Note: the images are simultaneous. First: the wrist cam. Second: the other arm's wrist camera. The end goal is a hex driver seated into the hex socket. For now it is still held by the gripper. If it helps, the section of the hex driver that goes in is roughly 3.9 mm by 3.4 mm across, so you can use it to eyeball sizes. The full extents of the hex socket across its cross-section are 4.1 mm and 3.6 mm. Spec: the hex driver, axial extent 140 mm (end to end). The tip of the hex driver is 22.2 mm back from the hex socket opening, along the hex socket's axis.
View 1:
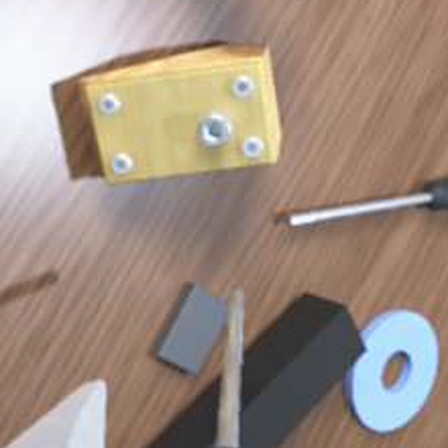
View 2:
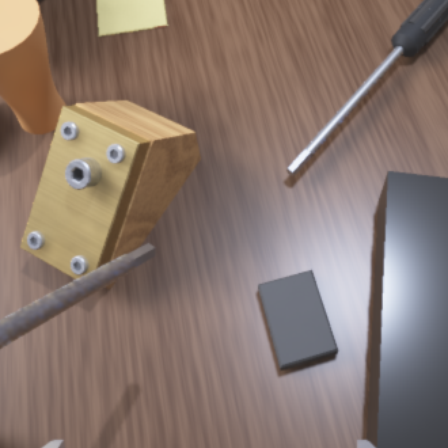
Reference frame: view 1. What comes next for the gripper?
Swing the hex driver's rear end 3.3 degrees to the left, pivoting on its tip. Turn it 7.5 degrees anticlockwise, as seen from its rear end. Shift the hex driver 17 mm to the left and 34 mm nearer to the camera. Then slide it straight in.
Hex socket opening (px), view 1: [213, 131]
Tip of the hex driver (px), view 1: [236, 294]
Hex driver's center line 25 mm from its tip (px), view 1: [233, 341]
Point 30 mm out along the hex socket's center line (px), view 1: [200, 161]
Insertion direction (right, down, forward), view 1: [0.00, -0.34, 0.94]
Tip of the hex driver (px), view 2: [149, 251]
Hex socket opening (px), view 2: [77, 174]
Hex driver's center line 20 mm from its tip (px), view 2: [102, 277]
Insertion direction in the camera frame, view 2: [0.32, -0.08, 0.95]
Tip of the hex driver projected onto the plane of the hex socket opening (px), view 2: [192, 227]
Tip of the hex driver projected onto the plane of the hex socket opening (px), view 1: [242, 262]
